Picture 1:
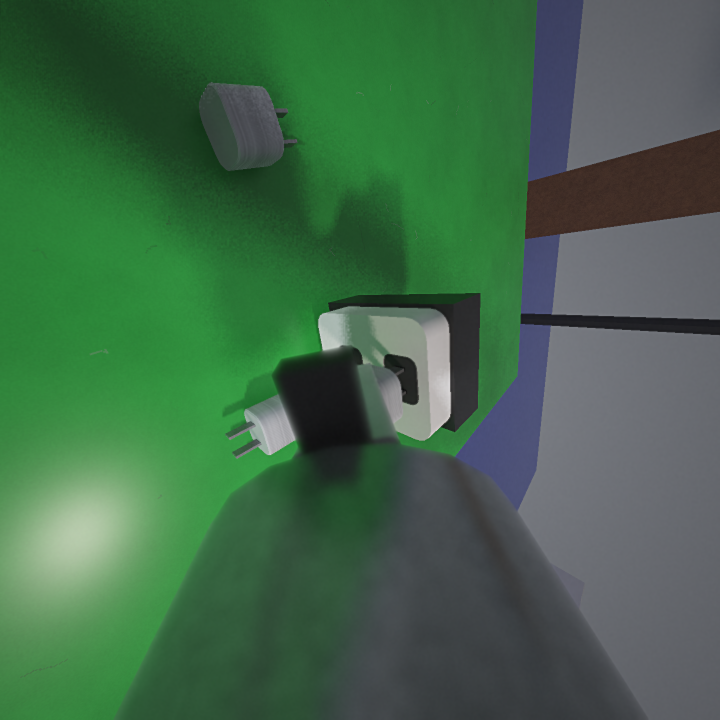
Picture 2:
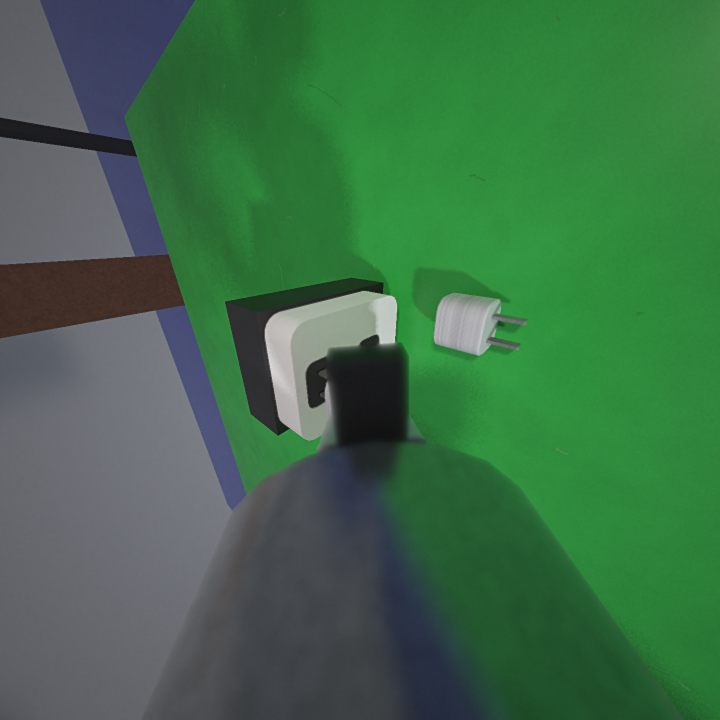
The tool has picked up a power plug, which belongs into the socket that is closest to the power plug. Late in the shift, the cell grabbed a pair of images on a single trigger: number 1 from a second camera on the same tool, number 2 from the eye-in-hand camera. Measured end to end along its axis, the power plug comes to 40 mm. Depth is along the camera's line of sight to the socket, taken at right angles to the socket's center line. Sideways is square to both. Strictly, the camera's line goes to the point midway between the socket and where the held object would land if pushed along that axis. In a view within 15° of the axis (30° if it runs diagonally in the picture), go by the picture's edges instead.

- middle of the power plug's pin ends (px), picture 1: (400, 379)
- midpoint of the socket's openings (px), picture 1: (400, 379)
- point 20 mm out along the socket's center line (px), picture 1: (374, 395)
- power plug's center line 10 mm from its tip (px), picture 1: (388, 387)
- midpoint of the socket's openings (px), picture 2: (323, 381)
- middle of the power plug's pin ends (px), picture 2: (323, 381)
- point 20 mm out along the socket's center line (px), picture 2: (351, 395)
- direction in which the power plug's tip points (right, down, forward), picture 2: [-0.76, -0.29, 0.58]
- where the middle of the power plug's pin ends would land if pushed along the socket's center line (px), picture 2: (323, 381)
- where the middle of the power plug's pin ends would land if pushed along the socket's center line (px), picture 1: (400, 379)
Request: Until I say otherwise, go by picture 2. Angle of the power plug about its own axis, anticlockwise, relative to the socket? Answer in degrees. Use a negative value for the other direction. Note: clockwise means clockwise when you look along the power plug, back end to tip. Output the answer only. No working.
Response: 0
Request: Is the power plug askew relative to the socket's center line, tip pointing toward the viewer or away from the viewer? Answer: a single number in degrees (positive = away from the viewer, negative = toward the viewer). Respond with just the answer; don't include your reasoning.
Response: 0
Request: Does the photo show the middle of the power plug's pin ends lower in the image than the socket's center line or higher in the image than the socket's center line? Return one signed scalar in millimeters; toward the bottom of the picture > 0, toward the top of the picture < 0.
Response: +0.1
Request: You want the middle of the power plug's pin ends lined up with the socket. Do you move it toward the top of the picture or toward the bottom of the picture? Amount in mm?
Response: 0.1 mm up
